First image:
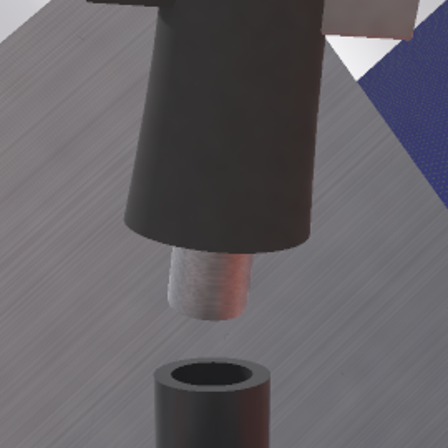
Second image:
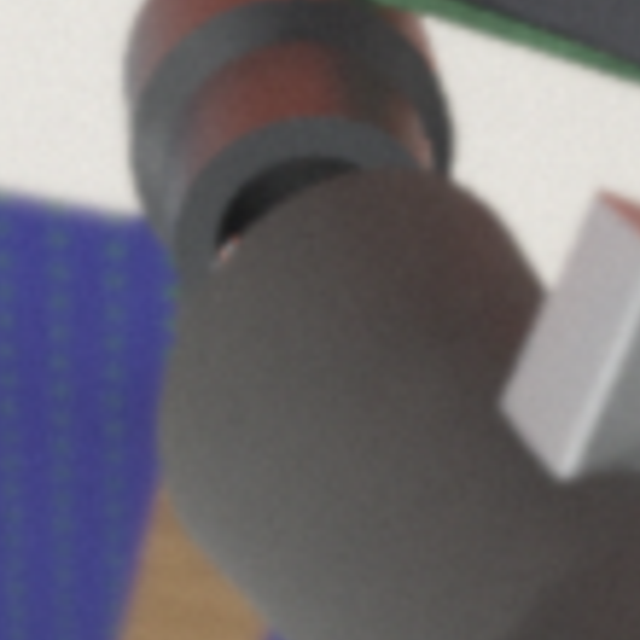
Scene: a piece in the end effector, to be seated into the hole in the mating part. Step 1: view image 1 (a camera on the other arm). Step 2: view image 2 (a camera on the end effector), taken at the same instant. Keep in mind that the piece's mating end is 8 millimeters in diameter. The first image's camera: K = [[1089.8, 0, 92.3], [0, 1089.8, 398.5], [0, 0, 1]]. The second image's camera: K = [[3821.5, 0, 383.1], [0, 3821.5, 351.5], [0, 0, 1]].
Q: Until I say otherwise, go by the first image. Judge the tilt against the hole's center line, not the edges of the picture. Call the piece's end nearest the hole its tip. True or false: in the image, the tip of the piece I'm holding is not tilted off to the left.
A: False
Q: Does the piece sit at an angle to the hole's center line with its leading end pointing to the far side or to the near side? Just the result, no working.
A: far side
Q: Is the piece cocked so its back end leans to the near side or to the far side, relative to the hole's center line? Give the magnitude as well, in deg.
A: near side, 10°
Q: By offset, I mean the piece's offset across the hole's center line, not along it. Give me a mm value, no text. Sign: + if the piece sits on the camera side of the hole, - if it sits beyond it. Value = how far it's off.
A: -1.3
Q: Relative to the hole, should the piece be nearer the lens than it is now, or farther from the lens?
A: Nearer
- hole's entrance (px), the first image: (211, 373)
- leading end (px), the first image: (206, 304)
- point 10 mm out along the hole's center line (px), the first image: (211, 276)
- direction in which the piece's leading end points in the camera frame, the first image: [-0.06, 0.87, 0.48]
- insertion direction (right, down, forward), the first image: [0.04, 0.95, 0.31]
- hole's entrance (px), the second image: (311, 246)
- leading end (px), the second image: (290, 305)
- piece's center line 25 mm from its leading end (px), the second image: (487, 563)
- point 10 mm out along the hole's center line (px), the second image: (330, 340)
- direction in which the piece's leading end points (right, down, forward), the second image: [-0.30, -0.37, 0.88]
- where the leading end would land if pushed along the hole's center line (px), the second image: (278, 242)
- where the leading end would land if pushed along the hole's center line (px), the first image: (206, 369)
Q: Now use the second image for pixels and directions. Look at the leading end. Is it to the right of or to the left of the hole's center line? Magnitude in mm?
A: left, 1.3 mm
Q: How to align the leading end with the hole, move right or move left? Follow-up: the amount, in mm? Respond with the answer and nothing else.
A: right, 1.3 mm
